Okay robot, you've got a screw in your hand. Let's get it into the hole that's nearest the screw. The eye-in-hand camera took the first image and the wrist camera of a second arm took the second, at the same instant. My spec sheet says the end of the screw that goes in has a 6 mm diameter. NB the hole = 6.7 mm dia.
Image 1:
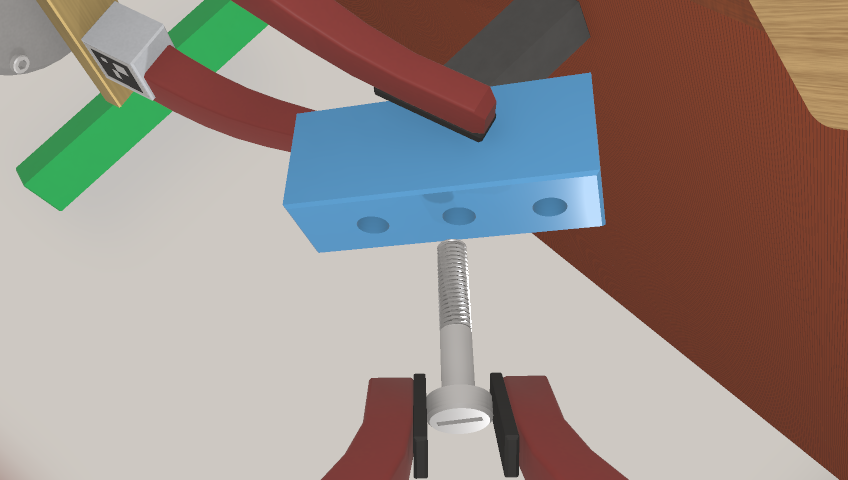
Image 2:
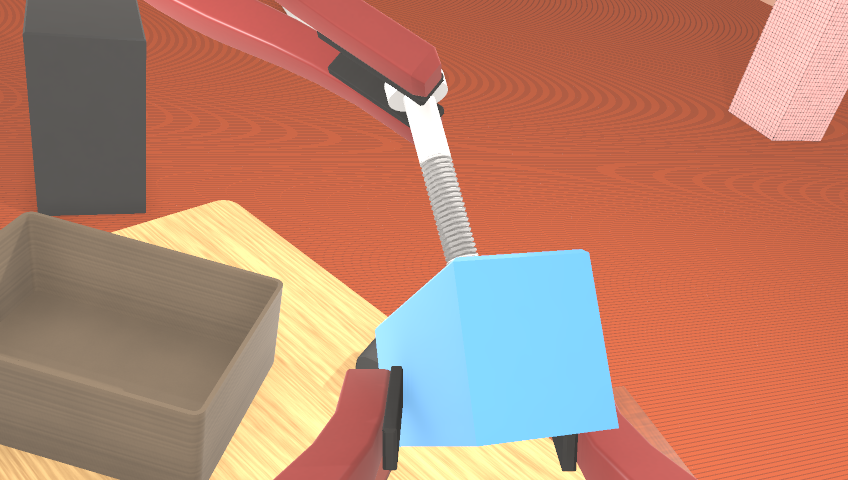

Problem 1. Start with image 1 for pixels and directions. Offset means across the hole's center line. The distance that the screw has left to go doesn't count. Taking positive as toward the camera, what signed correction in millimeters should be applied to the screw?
+2.0 mm
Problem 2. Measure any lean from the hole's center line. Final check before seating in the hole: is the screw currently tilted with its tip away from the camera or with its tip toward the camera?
It is tilted with its tip 7° away from the camera.
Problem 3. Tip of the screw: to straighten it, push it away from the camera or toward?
Toward
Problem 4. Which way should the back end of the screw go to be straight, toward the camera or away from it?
Away from the camera, by 7°.
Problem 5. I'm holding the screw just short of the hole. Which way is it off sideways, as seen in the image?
Left.
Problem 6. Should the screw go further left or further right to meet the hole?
right
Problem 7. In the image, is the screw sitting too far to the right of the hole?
No
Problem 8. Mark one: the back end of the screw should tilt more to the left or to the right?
left
